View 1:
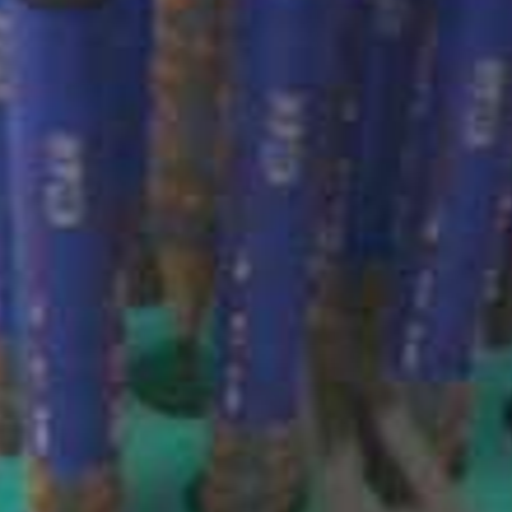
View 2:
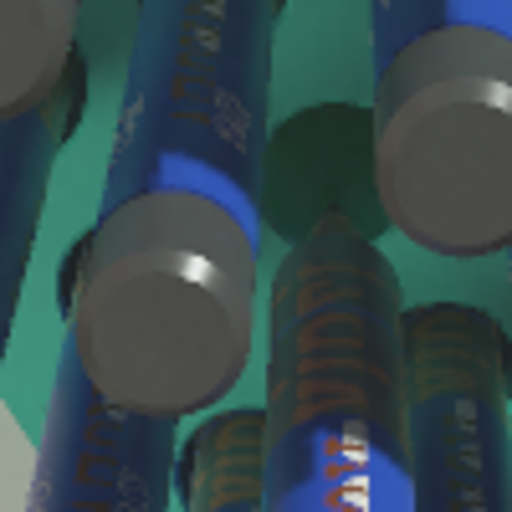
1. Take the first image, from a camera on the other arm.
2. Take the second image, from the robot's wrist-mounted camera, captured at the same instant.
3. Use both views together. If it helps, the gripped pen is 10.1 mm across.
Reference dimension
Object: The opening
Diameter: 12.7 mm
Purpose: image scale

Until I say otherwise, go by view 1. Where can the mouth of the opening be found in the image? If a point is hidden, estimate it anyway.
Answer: [186, 377]

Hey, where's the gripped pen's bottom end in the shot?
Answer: [185, 362]

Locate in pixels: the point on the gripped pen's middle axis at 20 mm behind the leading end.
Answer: [193, 228]

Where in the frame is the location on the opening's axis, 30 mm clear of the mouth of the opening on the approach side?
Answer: [196, 174]

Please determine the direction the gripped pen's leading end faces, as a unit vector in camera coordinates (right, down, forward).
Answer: [-0.03, 0.69, 0.72]

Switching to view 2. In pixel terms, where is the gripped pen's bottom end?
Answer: [334, 208]

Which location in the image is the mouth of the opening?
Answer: [334, 179]

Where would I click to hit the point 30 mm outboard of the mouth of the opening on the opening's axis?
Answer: [333, 308]

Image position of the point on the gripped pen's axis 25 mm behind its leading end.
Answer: [336, 317]

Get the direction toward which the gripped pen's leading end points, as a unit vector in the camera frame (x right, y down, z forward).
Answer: [-0.01, -0.56, 0.83]

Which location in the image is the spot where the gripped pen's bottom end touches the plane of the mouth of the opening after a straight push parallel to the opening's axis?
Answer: [334, 194]

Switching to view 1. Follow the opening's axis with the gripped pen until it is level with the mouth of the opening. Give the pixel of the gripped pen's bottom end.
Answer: [184, 385]

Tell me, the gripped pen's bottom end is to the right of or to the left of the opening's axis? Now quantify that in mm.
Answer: 0 mm

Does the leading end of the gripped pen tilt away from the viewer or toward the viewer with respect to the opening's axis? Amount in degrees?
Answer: 0°

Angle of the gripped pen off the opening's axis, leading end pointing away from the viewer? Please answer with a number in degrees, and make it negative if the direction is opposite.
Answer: 0

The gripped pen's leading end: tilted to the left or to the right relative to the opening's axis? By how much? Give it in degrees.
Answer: 0°
